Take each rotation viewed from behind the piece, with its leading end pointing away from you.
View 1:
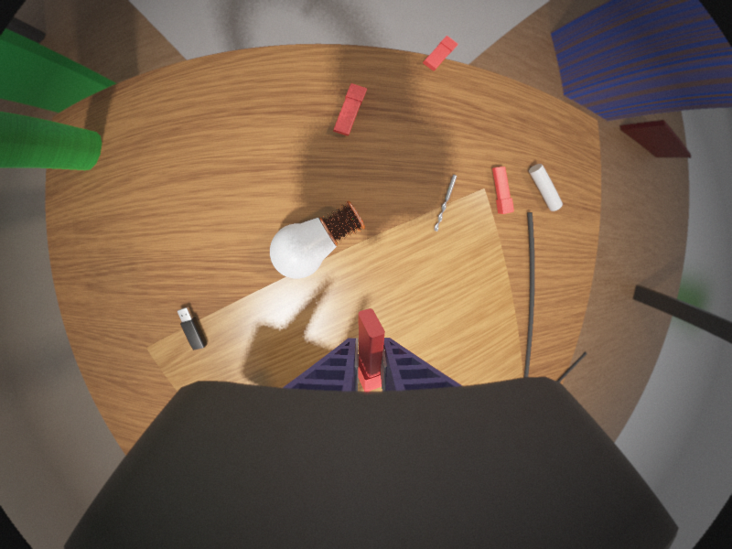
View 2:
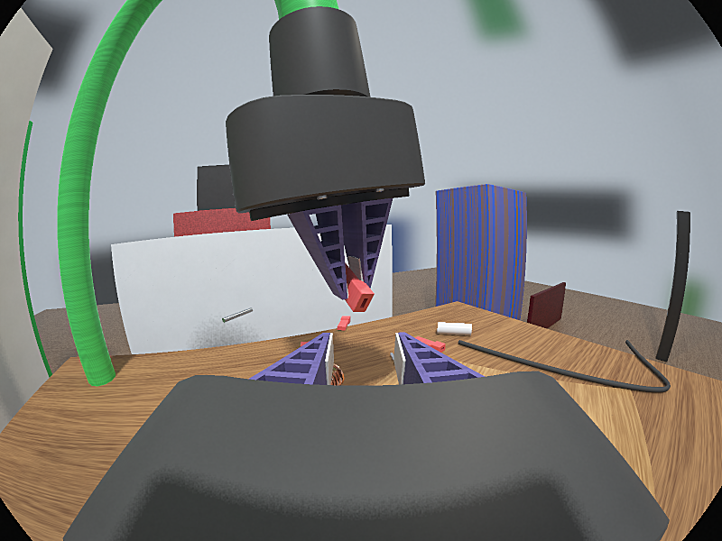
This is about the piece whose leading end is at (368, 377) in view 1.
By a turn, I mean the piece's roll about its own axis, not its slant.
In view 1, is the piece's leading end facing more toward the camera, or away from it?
Away
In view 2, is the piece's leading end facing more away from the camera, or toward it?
Toward
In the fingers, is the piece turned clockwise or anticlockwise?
Anticlockwise
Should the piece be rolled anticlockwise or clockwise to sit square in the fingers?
Clockwise
